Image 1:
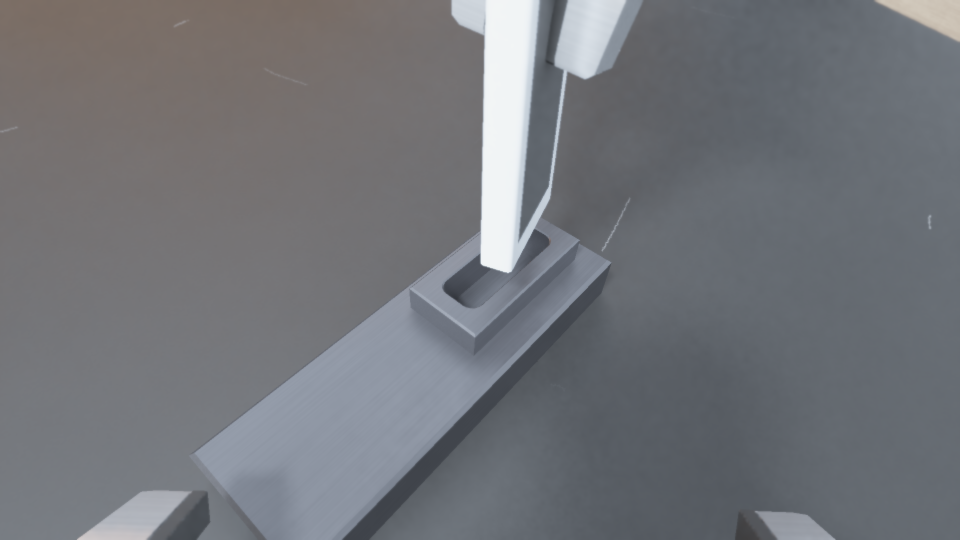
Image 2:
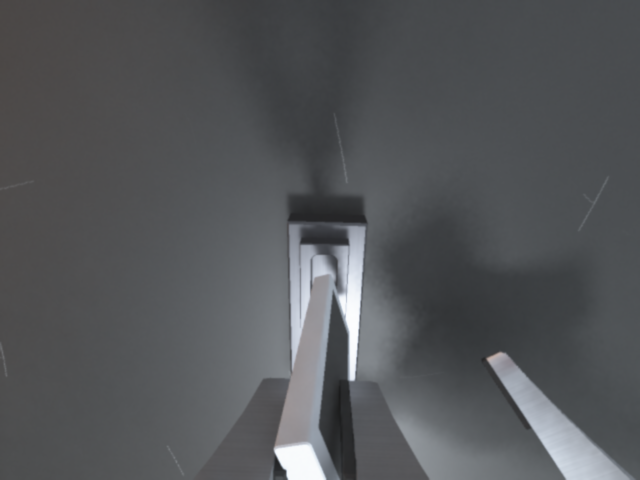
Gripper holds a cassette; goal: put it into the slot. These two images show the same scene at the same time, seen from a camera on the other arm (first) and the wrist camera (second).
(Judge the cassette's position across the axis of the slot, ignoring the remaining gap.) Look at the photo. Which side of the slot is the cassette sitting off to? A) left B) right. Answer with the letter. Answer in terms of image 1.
B

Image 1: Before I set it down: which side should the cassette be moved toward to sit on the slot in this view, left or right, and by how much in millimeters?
Left, 3.0 millimeters

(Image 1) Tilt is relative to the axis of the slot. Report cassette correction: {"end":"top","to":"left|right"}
{"end":"top","to":"right"}

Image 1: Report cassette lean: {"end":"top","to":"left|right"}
{"end":"top","to":"left"}

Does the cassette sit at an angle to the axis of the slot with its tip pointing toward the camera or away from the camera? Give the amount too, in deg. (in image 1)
1.9° toward

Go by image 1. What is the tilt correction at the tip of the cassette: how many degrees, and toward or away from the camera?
1.9° away from the camera

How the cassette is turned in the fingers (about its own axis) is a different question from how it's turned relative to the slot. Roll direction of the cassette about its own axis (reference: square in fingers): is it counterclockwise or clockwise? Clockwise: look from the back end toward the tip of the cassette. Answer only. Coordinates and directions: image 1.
Counterclockwise

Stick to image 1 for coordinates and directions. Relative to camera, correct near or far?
Far

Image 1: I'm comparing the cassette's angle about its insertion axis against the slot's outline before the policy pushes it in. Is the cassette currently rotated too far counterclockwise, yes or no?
Yes.
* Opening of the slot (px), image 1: (498, 261)
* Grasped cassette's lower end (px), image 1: (517, 229)
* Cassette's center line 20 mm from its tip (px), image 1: (524, 140)
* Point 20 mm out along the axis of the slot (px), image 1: (506, 189)
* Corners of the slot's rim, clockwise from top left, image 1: (438, 286), (520, 219), (554, 239), (473, 311)
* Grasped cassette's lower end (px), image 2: (332, 306)
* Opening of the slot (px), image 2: (323, 289)
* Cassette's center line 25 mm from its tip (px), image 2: (327, 356)
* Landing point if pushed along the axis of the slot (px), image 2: (332, 289)
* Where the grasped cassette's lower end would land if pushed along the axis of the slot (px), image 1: (512, 269)

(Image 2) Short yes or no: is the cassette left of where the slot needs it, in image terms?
No

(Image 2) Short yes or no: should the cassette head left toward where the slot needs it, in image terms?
Yes

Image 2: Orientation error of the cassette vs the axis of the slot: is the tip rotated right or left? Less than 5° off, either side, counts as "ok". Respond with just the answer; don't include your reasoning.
ok

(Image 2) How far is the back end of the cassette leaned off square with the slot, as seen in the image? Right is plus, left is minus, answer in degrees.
-2.8°
